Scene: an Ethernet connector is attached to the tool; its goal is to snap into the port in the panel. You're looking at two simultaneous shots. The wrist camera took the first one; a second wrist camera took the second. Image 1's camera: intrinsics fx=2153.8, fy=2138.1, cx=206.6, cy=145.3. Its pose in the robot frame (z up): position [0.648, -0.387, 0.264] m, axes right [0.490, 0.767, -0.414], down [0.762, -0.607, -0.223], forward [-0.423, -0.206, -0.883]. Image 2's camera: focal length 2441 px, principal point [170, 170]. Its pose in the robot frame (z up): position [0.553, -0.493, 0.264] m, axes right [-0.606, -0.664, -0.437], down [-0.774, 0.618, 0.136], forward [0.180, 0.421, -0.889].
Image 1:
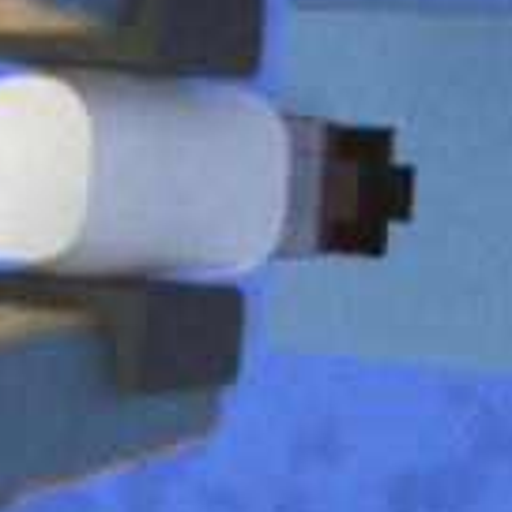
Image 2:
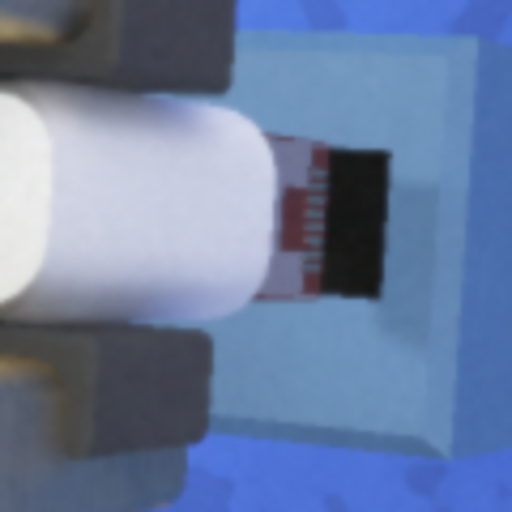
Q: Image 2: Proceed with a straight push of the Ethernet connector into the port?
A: Yes. It's lined up and straight, so slide it straight in.
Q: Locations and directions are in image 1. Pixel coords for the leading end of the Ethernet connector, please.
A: [298, 186]
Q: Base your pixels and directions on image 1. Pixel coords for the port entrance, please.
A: [354, 190]
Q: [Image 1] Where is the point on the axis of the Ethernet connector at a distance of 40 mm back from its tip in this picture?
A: [65, 171]
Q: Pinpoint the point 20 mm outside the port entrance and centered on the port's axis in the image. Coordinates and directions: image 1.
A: [263, 184]
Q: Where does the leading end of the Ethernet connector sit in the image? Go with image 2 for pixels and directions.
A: [284, 218]
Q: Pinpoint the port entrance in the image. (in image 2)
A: [346, 223]
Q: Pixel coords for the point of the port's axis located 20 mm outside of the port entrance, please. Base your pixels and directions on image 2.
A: [244, 216]
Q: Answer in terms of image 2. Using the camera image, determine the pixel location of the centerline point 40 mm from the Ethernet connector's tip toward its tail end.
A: [22, 200]
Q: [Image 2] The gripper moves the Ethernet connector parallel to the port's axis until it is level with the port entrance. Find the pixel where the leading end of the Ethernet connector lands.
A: [347, 222]
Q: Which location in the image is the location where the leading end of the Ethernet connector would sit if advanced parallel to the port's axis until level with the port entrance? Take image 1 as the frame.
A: [354, 190]
